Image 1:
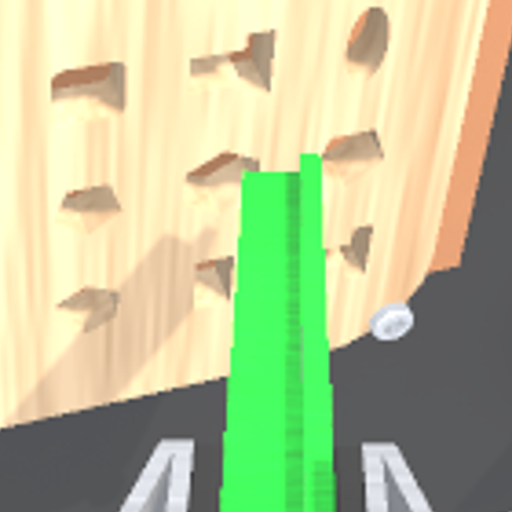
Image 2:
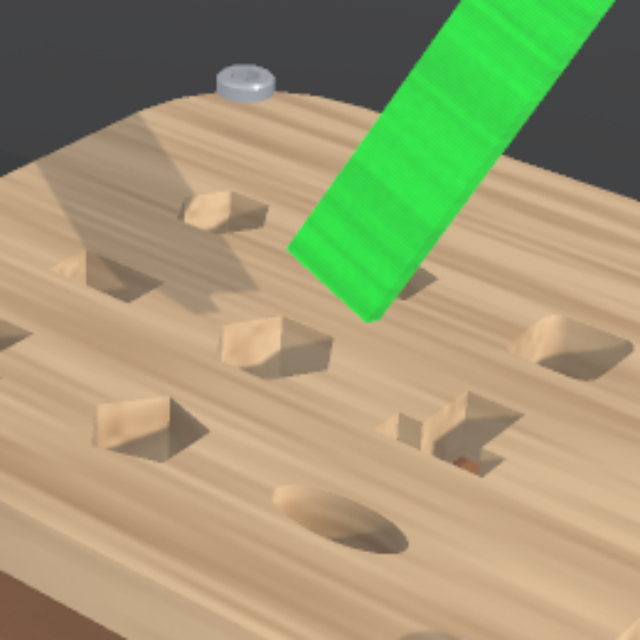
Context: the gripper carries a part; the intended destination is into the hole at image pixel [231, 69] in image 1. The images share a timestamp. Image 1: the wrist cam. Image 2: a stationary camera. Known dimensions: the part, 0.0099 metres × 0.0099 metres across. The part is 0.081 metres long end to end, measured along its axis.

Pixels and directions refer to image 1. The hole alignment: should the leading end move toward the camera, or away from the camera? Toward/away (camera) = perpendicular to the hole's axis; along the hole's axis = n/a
Toward

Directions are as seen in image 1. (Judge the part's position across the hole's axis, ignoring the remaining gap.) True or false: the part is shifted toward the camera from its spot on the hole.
False

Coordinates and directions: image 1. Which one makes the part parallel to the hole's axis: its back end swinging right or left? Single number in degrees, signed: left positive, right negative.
-10.6

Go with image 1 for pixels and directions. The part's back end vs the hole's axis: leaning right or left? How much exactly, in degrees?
Left, 10.6°

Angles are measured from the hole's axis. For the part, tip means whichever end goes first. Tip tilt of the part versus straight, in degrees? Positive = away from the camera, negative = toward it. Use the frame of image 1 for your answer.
+28.5°

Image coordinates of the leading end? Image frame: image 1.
x=281, y=188

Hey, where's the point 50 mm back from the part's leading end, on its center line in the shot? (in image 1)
x=278, y=394

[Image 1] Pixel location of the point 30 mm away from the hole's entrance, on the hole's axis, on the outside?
x=313, y=237

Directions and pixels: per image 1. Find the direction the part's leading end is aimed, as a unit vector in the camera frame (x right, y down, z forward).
[0.02, -0.37, 0.93]

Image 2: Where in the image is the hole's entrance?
x=462, y=427

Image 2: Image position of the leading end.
x=351, y=282

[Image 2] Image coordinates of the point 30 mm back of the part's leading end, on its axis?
x=549, y=8

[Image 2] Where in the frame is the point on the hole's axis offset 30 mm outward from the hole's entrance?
x=492, y=121

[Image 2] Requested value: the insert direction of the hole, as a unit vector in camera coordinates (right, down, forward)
[-0.02, 0.90, 0.44]

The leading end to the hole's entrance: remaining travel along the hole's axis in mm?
12.2 mm

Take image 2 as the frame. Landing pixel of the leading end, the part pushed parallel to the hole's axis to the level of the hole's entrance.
x=343, y=400

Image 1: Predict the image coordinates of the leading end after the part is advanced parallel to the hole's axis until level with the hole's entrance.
x=250, y=124

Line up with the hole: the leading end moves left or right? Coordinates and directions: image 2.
Right
